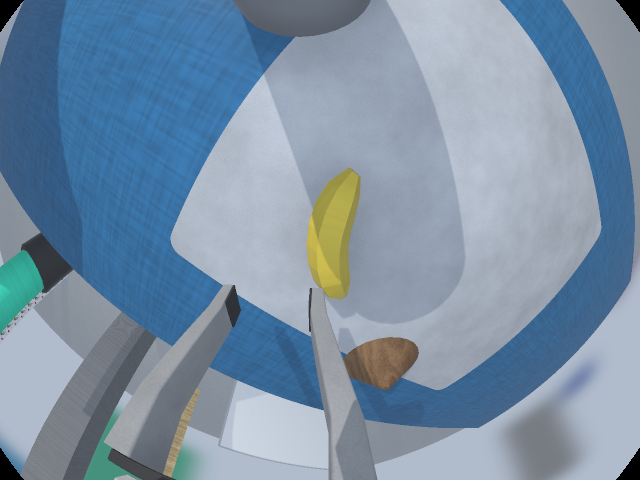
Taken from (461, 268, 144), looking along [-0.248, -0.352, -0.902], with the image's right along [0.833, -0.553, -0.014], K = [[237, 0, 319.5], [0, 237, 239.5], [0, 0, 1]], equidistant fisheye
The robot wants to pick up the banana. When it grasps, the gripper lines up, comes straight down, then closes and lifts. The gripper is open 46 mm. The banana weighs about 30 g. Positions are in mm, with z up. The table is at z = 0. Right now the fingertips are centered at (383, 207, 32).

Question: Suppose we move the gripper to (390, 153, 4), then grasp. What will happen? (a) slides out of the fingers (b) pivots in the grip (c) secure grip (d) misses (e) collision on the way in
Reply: d
